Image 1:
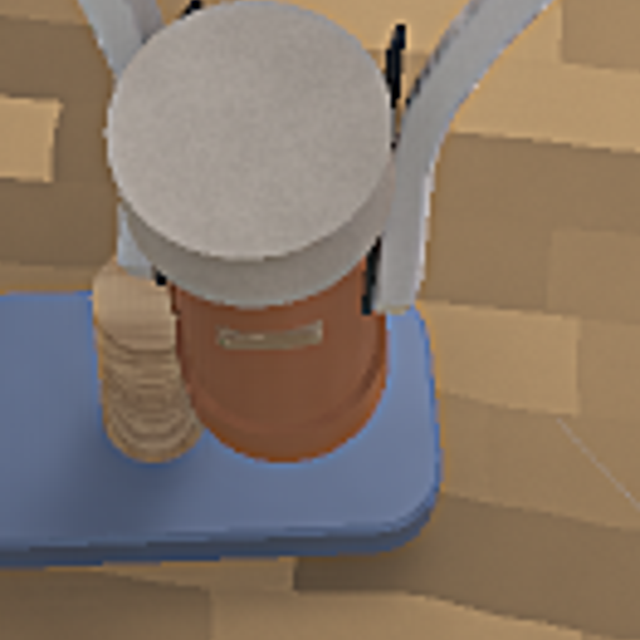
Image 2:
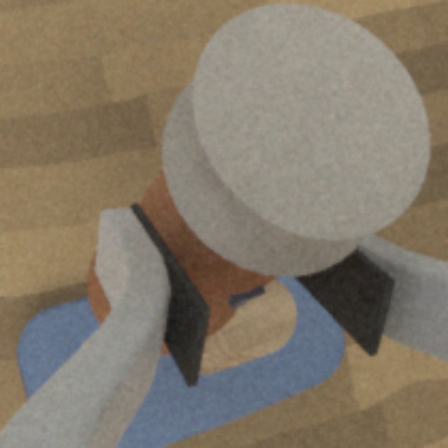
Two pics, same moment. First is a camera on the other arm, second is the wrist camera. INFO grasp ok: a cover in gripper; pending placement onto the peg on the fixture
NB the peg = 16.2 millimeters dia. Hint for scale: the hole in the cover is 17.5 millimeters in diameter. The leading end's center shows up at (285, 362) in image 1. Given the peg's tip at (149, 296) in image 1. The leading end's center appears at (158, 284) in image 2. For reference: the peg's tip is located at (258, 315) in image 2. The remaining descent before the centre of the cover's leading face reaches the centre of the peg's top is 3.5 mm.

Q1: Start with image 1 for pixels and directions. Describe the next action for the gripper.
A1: Swing the cover's rear end 5 degrees right and 3 degrees away from the camera, pivoting on its leading end. Shift the cover 19 mm left and 11 mm away from the camera. Then slide it straight on.
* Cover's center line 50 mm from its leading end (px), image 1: (260, 197)
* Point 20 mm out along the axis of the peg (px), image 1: (146, 225)
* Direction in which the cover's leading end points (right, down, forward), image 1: [0.06, 0.56, 0.83]
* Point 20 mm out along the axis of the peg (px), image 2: (296, 294)
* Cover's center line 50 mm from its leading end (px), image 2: (261, 177)
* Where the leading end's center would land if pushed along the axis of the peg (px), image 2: (154, 288)
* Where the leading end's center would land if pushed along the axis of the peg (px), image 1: (284, 373)
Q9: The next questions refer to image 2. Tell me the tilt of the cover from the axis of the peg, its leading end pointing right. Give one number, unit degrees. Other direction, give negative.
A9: -4
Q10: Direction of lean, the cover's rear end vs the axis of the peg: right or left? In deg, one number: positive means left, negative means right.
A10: -4
